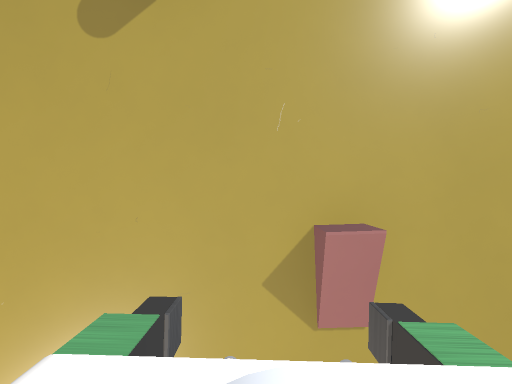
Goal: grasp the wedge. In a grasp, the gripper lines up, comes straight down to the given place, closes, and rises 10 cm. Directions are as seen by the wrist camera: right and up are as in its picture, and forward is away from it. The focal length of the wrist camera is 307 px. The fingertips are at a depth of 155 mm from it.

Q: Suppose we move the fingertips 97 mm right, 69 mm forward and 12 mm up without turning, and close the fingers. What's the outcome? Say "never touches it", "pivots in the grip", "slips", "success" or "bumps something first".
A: bumps something first

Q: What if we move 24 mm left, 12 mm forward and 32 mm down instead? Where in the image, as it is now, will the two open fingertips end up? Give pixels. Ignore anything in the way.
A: (143, 369) and (316, 374)

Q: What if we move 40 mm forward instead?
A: (196, 293) and (344, 297)

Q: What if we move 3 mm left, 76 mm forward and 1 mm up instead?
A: (202, 276) and (327, 280)

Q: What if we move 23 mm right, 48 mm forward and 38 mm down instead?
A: (234, 347) and (376, 351)
